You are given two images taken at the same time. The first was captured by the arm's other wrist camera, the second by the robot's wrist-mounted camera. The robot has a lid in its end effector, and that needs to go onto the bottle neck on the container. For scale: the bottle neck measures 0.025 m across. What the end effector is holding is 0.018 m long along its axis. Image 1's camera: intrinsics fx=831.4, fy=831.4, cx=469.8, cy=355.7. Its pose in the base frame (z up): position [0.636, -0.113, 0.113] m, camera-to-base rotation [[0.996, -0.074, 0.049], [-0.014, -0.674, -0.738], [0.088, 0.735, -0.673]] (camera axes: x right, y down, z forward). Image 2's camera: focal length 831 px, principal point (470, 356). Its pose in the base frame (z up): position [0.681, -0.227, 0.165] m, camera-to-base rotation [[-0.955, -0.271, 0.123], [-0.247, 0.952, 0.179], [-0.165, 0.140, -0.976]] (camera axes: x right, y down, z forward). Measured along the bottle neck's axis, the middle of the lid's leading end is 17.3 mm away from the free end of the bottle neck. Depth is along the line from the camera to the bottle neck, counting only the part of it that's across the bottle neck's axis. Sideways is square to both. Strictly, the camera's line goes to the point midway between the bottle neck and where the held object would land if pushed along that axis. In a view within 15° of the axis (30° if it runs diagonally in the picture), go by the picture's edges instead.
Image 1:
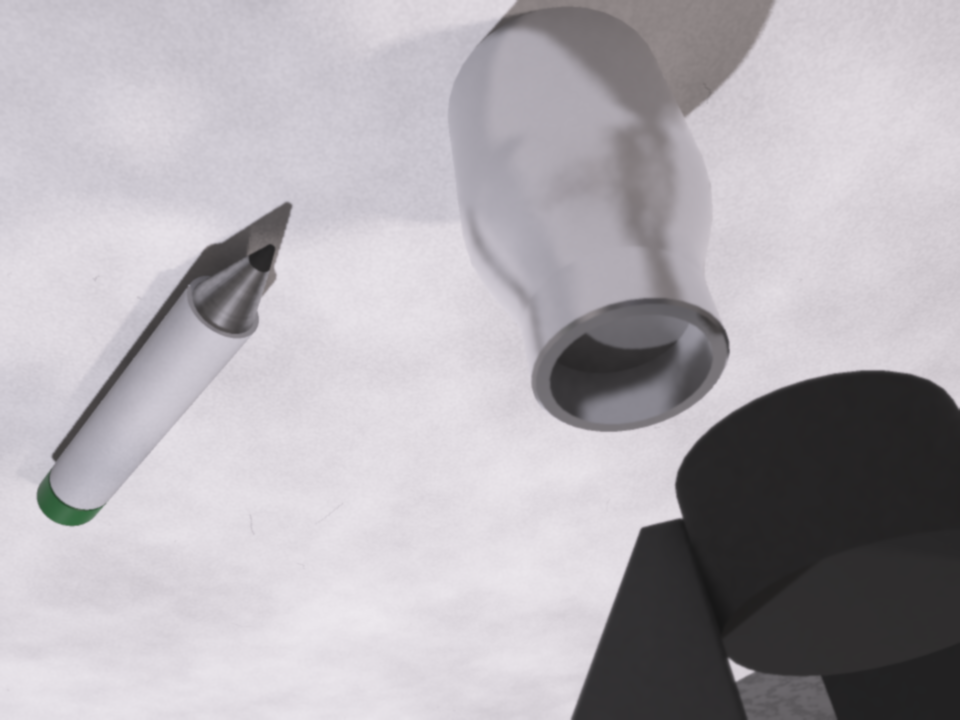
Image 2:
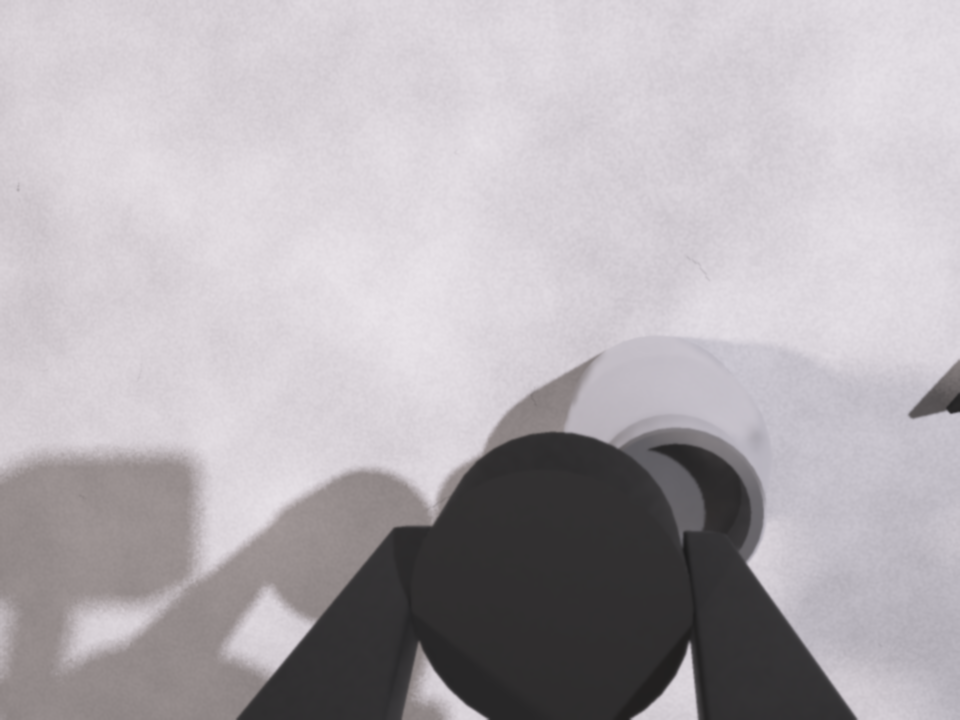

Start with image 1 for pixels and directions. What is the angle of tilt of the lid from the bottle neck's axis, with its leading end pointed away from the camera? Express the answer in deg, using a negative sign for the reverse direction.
0
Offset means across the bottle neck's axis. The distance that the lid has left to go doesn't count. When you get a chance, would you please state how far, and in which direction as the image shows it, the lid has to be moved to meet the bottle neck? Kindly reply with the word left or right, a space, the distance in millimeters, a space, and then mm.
left 16 mm
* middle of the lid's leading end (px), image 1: (811, 460)
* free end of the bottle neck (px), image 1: (630, 373)
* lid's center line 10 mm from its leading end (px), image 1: (848, 541)
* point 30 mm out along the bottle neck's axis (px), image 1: (695, 596)
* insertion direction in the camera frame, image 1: [-0.09, -0.73, 0.67]
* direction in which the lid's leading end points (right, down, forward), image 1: [-0.09, -0.73, 0.67]
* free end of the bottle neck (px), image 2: (677, 512)
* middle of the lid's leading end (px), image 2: (558, 546)
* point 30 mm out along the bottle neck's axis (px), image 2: (698, 602)
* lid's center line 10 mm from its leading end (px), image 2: (552, 578)
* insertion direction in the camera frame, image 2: [0.17, -0.14, 0.98]
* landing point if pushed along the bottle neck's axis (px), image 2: (565, 503)
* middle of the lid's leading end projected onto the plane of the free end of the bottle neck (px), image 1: (760, 344)
